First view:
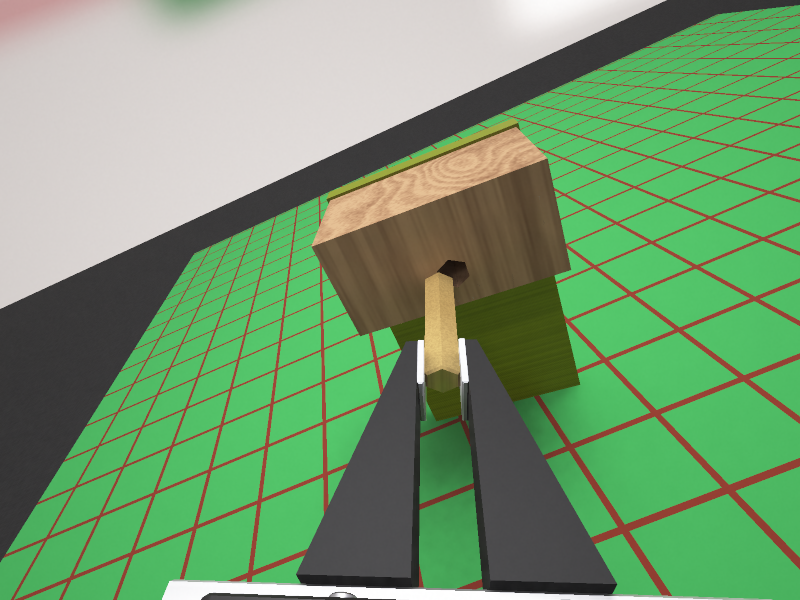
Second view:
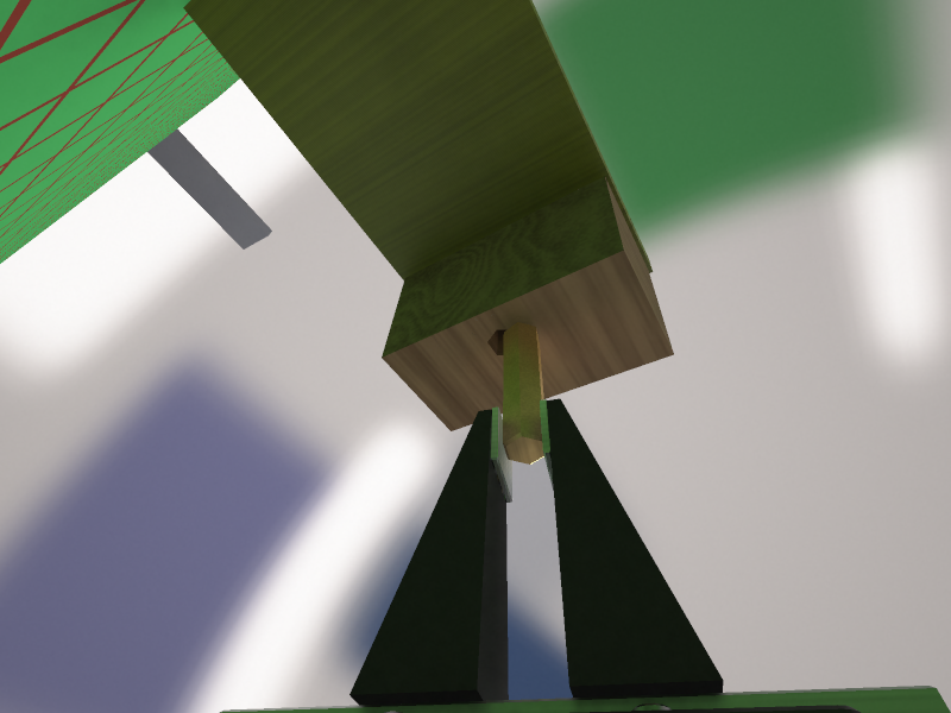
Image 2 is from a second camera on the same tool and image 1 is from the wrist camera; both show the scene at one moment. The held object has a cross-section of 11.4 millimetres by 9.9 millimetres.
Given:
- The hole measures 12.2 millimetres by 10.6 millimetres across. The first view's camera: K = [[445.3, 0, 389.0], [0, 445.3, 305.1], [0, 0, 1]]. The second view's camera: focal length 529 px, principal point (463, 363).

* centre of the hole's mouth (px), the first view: (453, 273)
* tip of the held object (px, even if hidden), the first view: (438, 284)
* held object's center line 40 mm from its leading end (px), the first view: (441, 362)
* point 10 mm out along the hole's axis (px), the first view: (455, 287)
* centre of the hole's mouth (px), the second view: (506, 342)
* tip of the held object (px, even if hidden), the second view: (521, 335)
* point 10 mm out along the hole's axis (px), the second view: (505, 364)
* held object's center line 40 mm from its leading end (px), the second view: (525, 428)
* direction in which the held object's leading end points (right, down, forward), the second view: [0.07, -0.61, 0.79]
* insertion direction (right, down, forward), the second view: [0.09, -0.68, 0.73]
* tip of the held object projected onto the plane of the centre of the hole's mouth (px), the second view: (521, 332)
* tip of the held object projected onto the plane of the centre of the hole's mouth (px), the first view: (438, 282)

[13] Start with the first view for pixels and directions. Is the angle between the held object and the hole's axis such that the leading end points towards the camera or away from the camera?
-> towards

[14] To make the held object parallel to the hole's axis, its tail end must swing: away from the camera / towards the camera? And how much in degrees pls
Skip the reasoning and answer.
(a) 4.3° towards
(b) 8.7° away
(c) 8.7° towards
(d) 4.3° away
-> a

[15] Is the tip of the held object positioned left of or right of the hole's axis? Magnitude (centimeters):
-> left, 0.57 cm

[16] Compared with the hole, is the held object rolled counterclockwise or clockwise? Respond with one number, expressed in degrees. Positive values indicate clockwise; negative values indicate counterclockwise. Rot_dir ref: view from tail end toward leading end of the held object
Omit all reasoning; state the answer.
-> 16.7

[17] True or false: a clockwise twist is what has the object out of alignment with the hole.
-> True

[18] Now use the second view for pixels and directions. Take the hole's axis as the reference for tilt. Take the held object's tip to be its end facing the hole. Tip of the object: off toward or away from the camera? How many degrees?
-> Away, 5.1°
